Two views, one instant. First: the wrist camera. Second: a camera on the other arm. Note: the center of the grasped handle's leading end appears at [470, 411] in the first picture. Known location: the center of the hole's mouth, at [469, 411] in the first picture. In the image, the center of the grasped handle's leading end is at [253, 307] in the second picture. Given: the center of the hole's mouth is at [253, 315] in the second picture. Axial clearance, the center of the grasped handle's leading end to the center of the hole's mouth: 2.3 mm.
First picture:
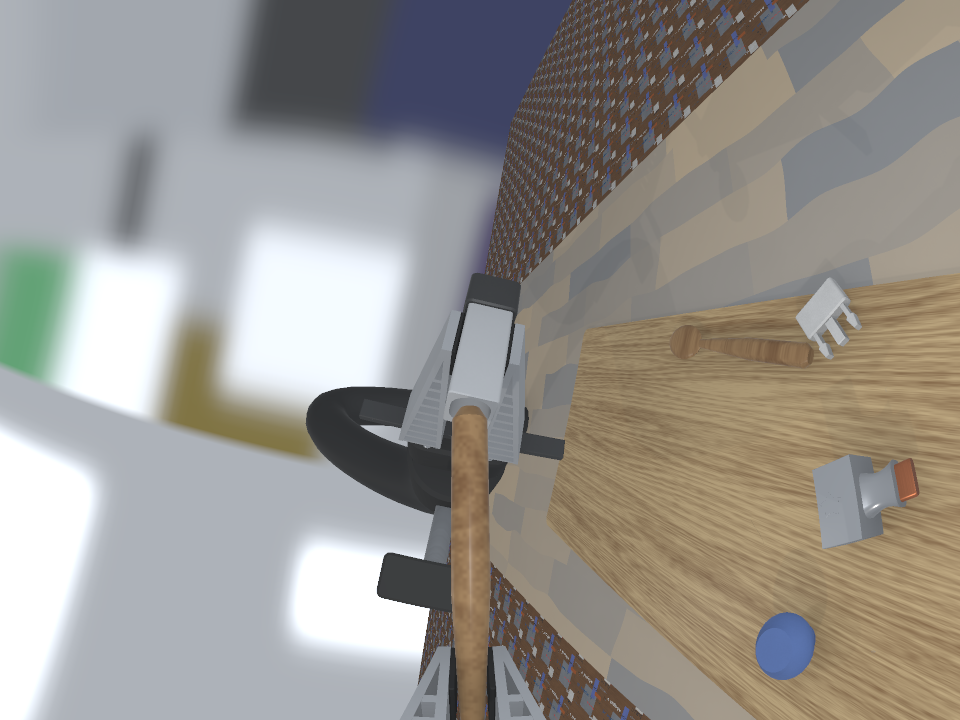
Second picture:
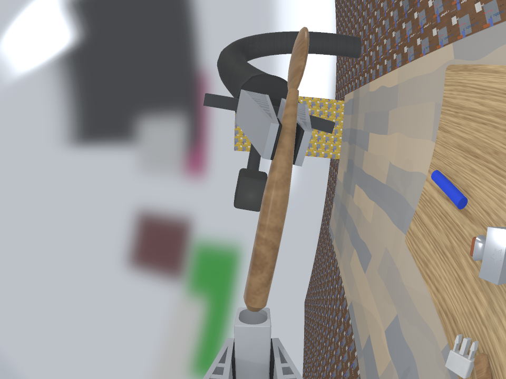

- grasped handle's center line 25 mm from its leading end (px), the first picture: [470, 492]
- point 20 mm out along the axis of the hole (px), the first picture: [458, 470]
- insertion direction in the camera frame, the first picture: [0.16, -0.81, 0.57]
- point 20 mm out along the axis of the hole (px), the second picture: [253, 276]
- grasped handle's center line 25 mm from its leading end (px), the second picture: [263, 259]
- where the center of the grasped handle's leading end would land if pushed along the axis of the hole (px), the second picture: [253, 311]
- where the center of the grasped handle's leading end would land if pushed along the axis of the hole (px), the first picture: [471, 404]
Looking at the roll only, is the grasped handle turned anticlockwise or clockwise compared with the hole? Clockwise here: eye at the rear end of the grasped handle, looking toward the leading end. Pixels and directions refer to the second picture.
anticlockwise
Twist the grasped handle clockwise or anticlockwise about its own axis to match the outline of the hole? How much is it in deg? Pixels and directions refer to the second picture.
10° clockwise
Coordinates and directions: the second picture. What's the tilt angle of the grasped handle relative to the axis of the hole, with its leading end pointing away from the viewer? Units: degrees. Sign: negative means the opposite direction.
5
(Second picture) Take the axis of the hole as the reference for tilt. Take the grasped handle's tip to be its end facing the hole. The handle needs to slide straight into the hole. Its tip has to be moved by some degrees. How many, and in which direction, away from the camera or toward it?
5 degrees, toward the camera.
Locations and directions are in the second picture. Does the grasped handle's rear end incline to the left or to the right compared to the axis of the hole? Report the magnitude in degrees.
10° right
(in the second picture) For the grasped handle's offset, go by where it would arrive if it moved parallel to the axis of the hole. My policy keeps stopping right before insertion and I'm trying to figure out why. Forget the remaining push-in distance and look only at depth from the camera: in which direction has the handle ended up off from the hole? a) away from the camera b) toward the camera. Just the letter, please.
a
